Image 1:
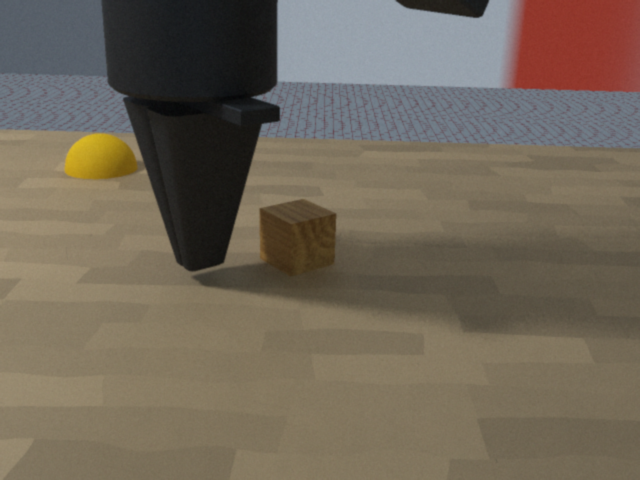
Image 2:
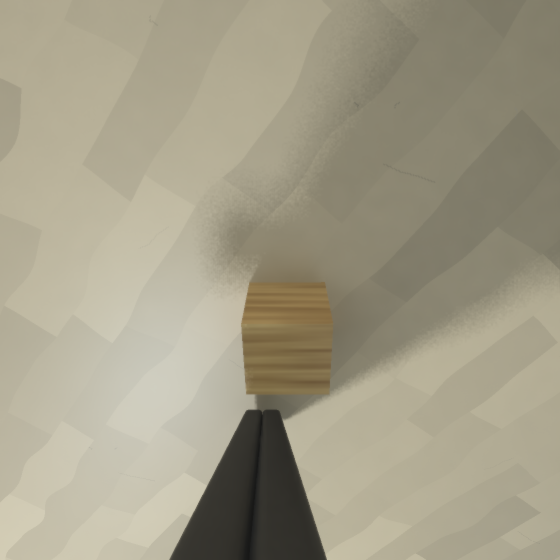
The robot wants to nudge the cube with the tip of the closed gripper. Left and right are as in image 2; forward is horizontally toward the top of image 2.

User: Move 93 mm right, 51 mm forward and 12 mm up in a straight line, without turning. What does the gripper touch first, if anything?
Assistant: Nothing
